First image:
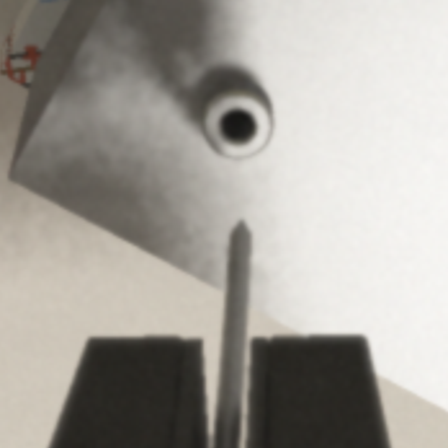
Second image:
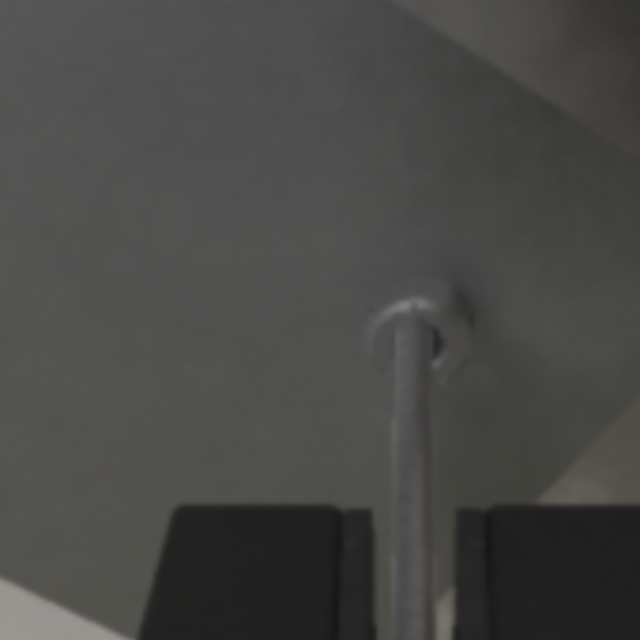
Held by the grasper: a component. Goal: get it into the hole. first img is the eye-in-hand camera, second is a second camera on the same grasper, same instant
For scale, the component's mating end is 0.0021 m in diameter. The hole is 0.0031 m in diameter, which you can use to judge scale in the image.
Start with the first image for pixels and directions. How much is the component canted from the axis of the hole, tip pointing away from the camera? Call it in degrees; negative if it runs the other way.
0
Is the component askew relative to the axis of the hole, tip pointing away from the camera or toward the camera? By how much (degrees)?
0°
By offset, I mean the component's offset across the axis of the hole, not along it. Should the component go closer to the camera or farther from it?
Closer
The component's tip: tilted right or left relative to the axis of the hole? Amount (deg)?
right, 3°
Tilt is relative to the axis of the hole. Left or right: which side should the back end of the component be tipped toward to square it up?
Right
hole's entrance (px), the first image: (237, 127)
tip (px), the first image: (242, 219)
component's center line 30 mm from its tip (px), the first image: (228, 419)
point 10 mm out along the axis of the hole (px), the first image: (239, 179)
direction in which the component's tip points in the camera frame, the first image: [0.01, -0.65, 0.76]
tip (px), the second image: (414, 303)
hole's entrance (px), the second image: (419, 347)
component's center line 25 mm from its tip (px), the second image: (414, 612)
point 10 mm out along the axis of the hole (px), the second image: (411, 449)
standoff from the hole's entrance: 4.9 mm
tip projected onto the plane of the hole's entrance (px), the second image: (418, 257)
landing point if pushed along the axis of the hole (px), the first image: (241, 194)
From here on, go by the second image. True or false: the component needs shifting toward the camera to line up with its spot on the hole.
False
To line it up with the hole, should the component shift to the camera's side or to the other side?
the other side
